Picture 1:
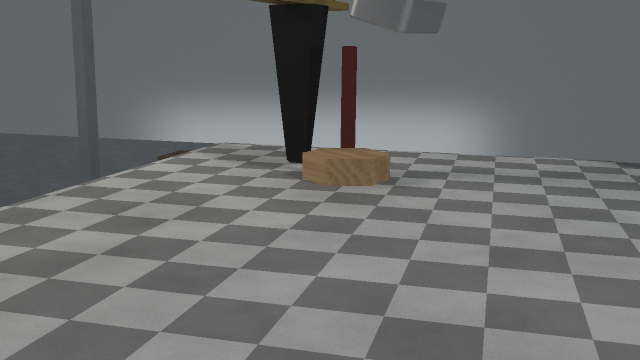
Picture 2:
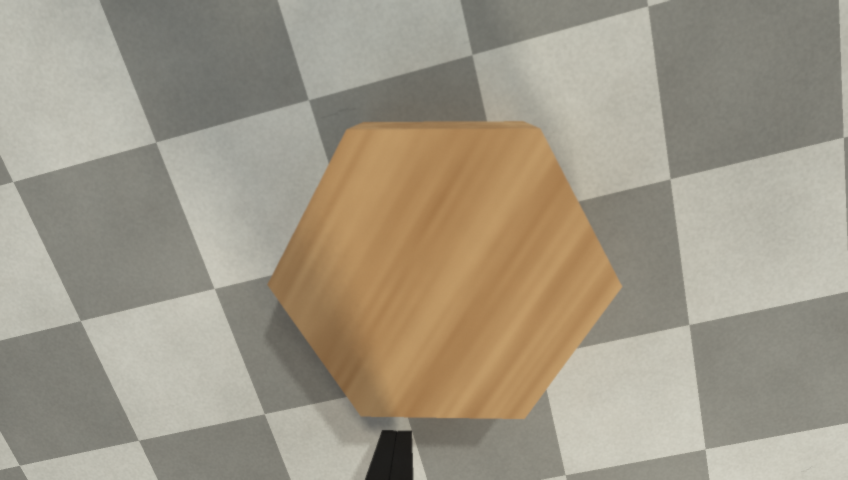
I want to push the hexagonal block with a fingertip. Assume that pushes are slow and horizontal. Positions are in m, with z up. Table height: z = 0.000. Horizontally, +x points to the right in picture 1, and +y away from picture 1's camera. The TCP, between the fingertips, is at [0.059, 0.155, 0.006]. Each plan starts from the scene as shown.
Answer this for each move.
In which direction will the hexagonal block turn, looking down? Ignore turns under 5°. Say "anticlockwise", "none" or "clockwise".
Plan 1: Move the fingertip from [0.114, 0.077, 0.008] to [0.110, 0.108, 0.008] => anticlockwise
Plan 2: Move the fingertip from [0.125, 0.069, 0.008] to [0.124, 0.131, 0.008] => anticlockwise
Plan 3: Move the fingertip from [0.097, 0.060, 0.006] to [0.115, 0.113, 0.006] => anticlockwise
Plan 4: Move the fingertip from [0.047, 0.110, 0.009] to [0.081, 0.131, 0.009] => clockwise
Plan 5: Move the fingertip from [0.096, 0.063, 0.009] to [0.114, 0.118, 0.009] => anticlockwise
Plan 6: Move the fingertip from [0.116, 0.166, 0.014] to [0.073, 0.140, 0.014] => anticlockwise
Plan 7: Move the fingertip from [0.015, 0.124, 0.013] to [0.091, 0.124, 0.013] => none
